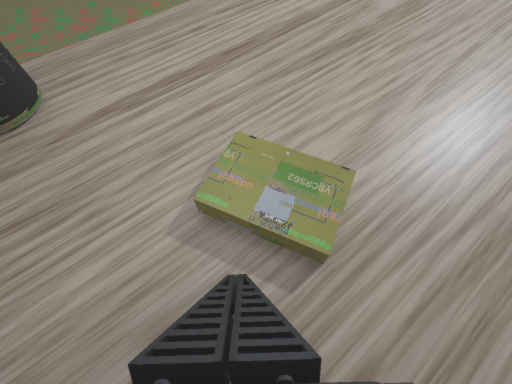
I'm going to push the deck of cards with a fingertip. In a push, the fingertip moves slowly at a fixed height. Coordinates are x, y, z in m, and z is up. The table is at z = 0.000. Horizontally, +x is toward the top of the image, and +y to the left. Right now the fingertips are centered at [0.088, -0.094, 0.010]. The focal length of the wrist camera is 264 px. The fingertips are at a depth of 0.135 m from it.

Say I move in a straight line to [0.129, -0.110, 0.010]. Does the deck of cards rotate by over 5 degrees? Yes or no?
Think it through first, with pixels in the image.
The push goes from [237, 279] to [268, 208].
In the image, it goes mostly up.
The center of mass is at [276, 191].
The push's line passes through the center of mass.
Pushing up, through the center of mass, slides it with almost no turn.
Answer: No
